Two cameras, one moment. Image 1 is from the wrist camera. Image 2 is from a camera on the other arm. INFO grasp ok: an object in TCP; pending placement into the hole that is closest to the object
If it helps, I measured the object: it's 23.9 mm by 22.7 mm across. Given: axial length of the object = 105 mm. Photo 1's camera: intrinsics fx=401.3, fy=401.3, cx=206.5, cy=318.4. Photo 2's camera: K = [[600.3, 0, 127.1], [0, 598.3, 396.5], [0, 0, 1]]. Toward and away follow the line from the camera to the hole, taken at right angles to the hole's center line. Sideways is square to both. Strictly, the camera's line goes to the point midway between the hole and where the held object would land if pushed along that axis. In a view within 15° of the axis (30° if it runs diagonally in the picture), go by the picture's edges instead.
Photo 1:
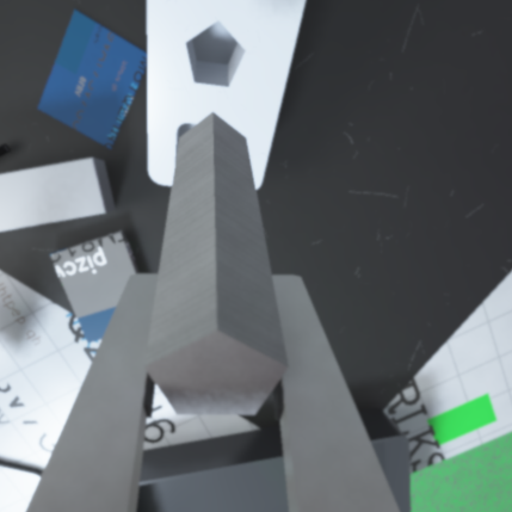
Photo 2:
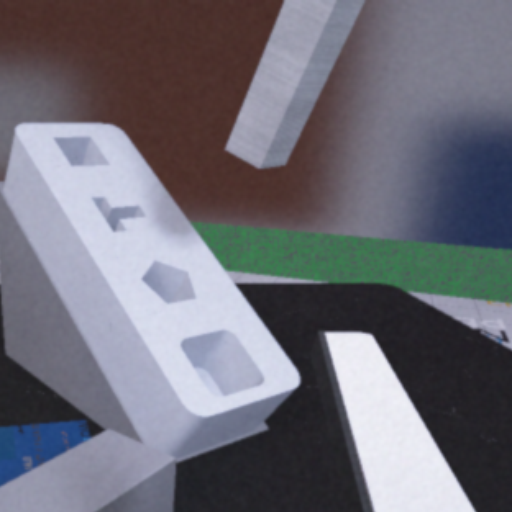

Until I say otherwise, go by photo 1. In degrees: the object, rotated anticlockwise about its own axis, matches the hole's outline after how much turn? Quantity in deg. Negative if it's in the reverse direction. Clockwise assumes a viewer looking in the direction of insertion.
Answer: -7

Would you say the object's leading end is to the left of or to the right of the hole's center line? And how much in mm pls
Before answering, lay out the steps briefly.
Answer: Tip at (212,148), hole at (214,57)
Gap along the axis ≈ 74.2 mm
Pushed straight in, it lands at (214,69)
Its miss has a component of 0.5 px to the right
Scale that way ≈ 2.12 px/mm
Offset = 0.5 / 2.12 = 0.2 mm
Final answer: right, 0.2 mm

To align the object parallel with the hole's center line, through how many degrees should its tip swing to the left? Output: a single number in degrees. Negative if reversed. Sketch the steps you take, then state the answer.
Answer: Tip at (212,148)
50 mm back along its center line: (213,219)
If it were straight, that would be at (210,239)
The difference has a component of 2.6 px to the right
At about 3.61 px/mm, that's 2.6 / 3.61 = 0.7 mm
Its tail end leans asin(0.7 / 50) = 1° that way, so its tip points to the left
Final answer: -1

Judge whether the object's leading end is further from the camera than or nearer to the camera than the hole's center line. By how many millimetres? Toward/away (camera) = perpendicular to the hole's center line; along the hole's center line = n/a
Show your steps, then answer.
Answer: Photo 1: tip at (212,148), hole at (214,57)
Photo 2: tip at (253,152), hole at (169,282)
Let g be the gap along the axis, d the offset away from photo 1's camera, and s the offset to the right in photo 1
s ≈ 0.2 mm
In photo 1 it looks 27.6 mm out along the axis: 0.31 g + 0.95 d = 27.6
In photo 2 it looks 56.2 mm out along the axis: 0.78 g - 0.35 d + 0.52 s = 56.2
Solving: g = 74.1 mm, d = 4.9 mm
Final answer: further, 4.9 mm

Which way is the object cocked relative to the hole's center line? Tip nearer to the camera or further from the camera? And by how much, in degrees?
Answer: further, 8°

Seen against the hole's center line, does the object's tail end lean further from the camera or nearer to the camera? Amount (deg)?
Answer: nearer, 8°

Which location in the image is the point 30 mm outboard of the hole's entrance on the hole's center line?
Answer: (213,84)

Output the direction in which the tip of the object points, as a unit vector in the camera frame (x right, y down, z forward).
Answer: [0.00, -0.69, 0.73]

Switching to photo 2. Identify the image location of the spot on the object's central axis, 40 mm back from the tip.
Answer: (304,35)

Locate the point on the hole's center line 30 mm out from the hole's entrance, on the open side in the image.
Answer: (196,233)

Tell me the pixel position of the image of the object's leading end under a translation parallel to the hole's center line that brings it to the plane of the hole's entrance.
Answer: (175,289)
